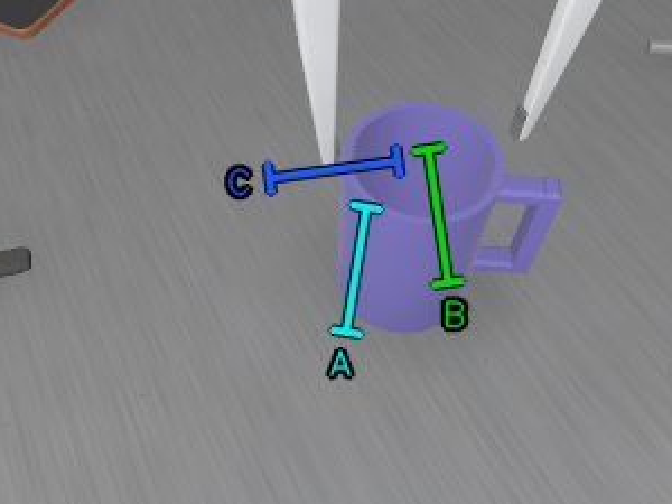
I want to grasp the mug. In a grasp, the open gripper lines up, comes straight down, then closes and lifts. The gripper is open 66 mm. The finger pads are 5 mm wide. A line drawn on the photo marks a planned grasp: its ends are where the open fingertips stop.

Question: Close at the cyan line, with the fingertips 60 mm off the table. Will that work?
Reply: Yes
